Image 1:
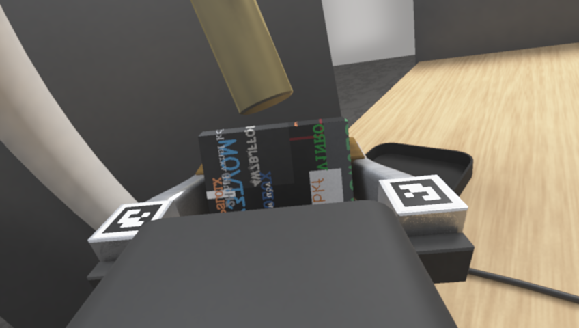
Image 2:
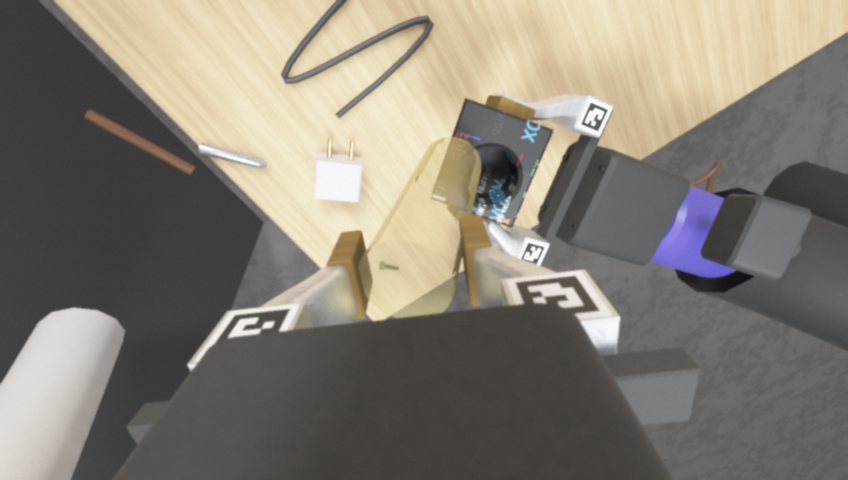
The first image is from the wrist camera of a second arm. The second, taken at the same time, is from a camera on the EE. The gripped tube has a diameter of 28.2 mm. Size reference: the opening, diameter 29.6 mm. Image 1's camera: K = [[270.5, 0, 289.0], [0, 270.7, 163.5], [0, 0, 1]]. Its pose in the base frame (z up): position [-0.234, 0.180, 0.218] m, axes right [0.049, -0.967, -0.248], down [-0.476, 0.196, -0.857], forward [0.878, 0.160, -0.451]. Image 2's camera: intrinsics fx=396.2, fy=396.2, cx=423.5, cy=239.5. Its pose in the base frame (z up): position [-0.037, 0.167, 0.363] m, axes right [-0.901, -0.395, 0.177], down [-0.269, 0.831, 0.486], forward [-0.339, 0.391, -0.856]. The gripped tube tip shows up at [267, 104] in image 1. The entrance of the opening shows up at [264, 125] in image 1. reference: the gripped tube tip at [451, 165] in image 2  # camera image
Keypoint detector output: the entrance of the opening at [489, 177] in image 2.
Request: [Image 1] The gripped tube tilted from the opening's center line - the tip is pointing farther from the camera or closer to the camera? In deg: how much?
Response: Closer, 3°

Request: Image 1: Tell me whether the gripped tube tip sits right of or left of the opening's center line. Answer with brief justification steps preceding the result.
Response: Tip at [267, 104], opening at [264, 125]
Gap along the axis ≈ 9.9 mm
Pushed straight in, it lands at [269, 125]
Its miss has a component of 5.5 px right
Scale that way ≈ 2.18 px/mm
Offset = 5.5 / 2.18 = 2.5 mm
=> Right

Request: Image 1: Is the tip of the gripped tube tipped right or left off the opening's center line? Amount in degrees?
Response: Right, 17°
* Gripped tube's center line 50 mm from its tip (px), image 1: [225, 5]
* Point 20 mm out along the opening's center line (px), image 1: [258, 76]
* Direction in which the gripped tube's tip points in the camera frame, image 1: [0.39, 0.92, 0.11]
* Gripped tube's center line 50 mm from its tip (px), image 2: [432, 212]
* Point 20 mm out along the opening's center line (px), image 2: [492, 182]
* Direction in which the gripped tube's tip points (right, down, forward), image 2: [0.20, -0.51, 0.83]
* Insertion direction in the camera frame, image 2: [0.09, -0.27, 0.96]
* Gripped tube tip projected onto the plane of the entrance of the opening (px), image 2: [452, 163]

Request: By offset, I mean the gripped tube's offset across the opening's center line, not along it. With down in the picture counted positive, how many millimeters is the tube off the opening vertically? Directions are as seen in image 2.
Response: -6.6 mm
